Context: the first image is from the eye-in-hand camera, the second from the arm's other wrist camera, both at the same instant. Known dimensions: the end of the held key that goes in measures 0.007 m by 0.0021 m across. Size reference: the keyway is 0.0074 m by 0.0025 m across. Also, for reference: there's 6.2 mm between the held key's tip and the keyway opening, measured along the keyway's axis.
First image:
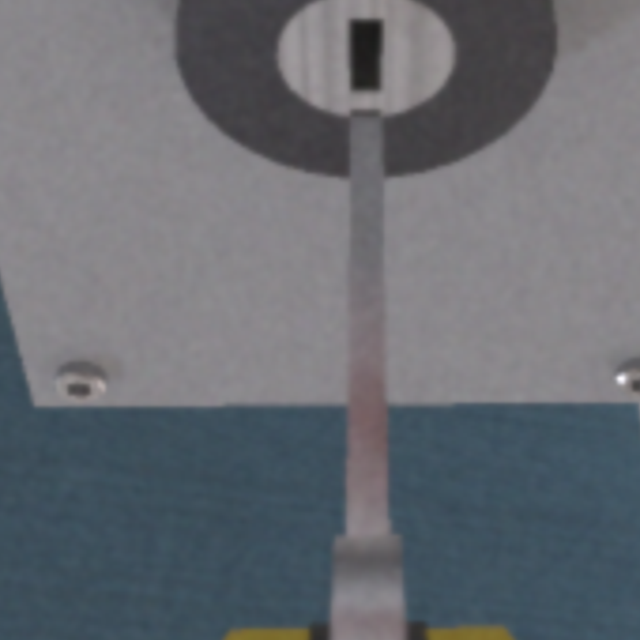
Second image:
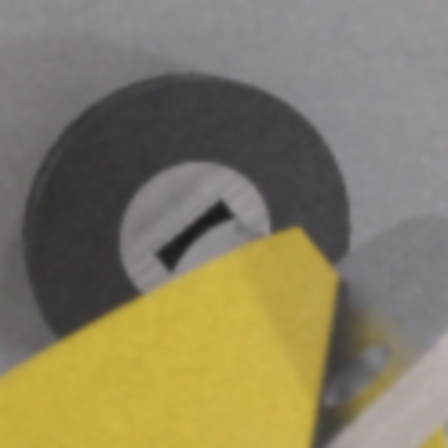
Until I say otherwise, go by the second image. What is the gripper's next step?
It's lined up and straight, so push it straight in.
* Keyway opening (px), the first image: [366, 55]
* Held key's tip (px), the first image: [366, 119]
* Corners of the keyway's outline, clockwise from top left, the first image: [348, 19], [383, 18], [382, 90], [349, 91]
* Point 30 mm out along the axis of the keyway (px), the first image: [367, 440]
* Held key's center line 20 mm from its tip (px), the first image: [367, 379]
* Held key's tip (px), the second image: [209, 246]
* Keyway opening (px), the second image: [196, 236]
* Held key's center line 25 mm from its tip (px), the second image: [276, 306]
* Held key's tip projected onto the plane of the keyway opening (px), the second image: [197, 235]
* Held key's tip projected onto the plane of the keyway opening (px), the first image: [366, 56]
